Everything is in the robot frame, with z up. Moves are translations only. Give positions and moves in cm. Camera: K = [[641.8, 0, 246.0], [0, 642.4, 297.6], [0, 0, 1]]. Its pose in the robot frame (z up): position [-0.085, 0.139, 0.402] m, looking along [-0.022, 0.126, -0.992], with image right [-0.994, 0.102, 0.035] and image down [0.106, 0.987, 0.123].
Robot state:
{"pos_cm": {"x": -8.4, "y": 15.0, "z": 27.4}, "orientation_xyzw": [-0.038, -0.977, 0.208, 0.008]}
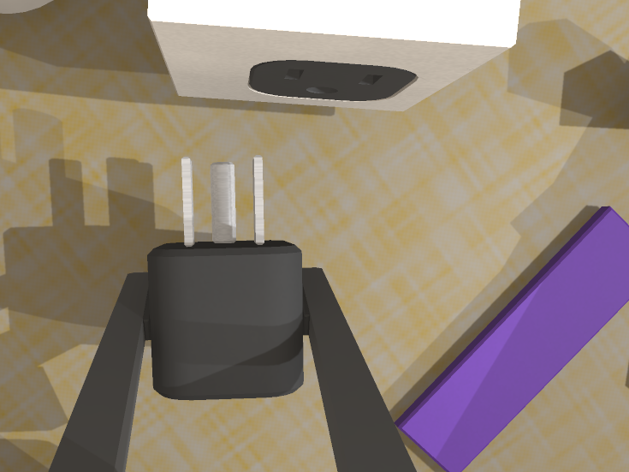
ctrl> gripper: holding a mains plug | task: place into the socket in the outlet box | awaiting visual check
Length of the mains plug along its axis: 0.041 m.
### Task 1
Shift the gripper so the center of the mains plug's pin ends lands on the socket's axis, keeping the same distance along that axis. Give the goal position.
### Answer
{"x": -10.1, "y": 15.3, "z": 28.3}

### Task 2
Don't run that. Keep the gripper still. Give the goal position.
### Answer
{"x": -8.4, "y": 15.0, "z": 27.4}
